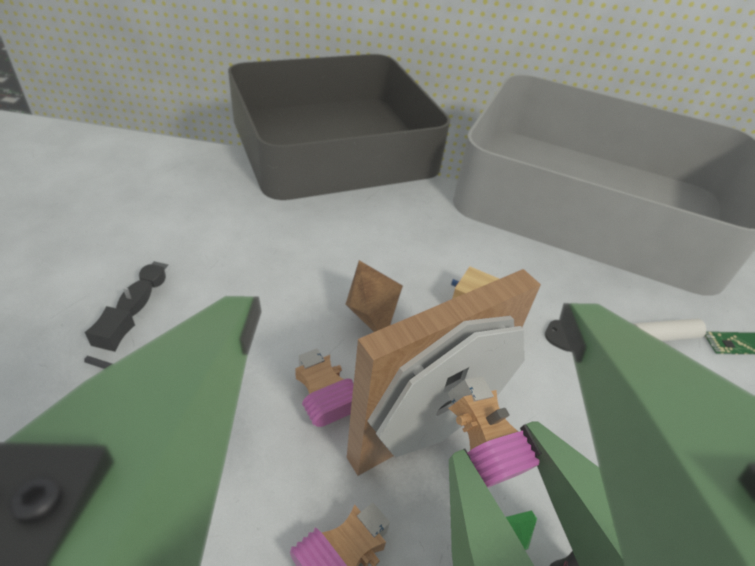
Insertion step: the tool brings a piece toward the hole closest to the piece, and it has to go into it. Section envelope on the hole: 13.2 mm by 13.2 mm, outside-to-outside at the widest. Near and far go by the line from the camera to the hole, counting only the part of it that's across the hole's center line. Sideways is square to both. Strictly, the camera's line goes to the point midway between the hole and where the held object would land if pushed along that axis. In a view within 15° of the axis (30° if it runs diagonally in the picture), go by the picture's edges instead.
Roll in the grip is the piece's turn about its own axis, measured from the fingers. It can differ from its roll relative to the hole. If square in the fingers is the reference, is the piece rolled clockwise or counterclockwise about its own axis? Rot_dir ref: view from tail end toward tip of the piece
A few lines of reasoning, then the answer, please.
Across its tip, its midline runs from (457, 390) to (473, 377)
Square in the fingers, that would run from (461, 389) to (469, 378)
So it's rolled about 23° clockwise
Final answer: clockwise

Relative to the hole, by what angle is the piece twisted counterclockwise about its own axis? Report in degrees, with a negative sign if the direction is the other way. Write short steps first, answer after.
Across its tip, its midline runs from (457, 390) to (473, 377)
Matched to the hole, that would run from (461, 389) to (469, 378)
So it's rolled about 23° clockwise
Final answer: -23

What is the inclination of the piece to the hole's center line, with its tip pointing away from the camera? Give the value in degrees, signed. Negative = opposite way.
-7

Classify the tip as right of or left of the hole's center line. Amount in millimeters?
right, 2.2 mm

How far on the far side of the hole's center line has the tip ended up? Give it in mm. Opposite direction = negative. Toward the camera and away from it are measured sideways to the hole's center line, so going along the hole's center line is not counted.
-3.4

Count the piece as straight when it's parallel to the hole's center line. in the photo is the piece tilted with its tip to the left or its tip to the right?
right

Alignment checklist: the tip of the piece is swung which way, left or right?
right

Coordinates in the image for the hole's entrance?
(455, 380)

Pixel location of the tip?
(465, 384)

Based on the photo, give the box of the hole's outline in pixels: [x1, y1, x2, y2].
[442, 366, 469, 393]

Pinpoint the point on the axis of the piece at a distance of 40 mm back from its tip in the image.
(507, 466)

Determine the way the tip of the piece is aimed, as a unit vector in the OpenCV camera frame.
[-0.38, -0.80, 0.46]

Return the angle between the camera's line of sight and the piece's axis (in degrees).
77 deg

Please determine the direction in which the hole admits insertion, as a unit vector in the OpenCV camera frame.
[-0.53, -0.63, 0.57]

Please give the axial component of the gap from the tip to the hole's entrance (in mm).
5.7 mm

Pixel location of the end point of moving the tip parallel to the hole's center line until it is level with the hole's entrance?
(457, 375)
